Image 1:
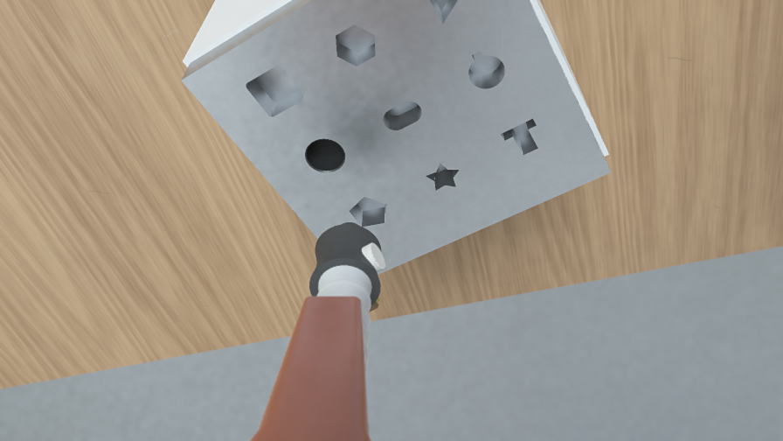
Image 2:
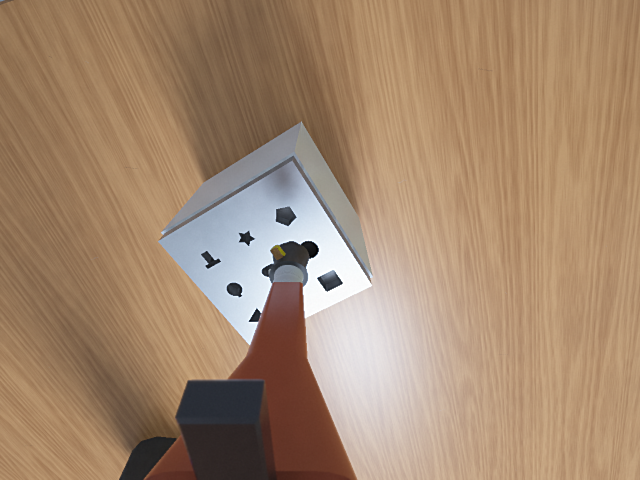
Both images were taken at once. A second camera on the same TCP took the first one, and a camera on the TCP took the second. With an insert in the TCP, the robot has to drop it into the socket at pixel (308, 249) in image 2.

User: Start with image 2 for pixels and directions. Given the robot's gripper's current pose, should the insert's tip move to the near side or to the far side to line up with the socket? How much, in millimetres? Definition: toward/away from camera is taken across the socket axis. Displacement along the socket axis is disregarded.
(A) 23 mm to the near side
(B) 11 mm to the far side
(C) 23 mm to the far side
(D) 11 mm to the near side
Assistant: B
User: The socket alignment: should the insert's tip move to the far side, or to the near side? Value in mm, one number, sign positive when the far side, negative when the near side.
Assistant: 11
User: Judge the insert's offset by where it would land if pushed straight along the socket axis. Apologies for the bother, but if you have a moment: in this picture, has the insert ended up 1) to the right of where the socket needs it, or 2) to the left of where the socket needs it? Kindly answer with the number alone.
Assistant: 2
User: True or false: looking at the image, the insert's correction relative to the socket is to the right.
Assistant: True
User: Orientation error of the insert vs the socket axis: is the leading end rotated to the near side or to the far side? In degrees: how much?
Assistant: 6° to the near side
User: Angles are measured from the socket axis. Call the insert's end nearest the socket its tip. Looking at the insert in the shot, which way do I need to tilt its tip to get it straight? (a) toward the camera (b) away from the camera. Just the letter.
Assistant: b
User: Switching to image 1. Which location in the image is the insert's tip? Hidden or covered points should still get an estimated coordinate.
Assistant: [349, 234]
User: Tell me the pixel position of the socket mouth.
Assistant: [325, 156]
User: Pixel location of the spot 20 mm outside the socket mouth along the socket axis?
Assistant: [318, 201]
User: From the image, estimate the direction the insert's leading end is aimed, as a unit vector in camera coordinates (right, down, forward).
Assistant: [0.00, -0.54, 0.84]
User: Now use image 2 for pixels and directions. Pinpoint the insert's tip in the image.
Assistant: [291, 247]
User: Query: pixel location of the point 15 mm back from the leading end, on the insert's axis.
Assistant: [289, 267]
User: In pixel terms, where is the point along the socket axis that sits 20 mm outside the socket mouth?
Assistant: [307, 269]
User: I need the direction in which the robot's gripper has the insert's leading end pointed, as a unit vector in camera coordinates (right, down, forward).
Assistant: [0.00, -0.54, 0.84]
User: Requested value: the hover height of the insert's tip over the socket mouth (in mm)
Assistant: 19
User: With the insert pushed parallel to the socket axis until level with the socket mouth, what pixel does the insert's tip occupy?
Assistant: [294, 230]
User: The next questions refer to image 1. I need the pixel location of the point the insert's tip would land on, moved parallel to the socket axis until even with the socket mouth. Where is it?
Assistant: [353, 190]
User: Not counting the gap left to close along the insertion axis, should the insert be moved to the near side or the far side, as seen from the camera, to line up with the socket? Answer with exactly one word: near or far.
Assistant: near
